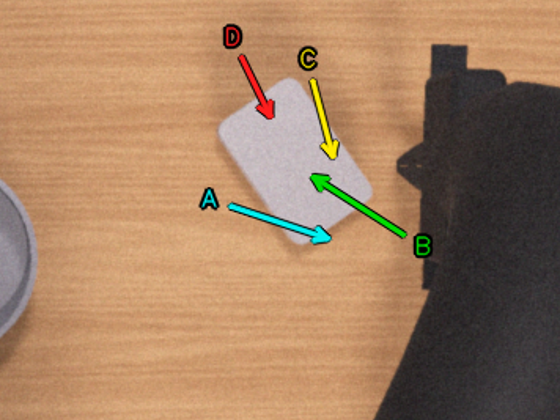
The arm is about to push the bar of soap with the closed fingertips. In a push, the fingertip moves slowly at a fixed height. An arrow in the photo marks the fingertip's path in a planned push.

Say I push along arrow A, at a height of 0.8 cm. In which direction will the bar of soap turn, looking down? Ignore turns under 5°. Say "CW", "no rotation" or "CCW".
CCW
